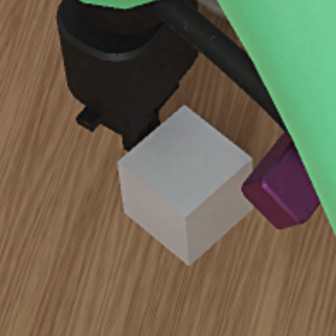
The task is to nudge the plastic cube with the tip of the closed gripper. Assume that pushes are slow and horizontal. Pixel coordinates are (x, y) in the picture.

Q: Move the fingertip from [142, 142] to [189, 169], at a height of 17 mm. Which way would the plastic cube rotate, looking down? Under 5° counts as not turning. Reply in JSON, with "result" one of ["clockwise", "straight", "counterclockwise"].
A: {"result": "clockwise"}
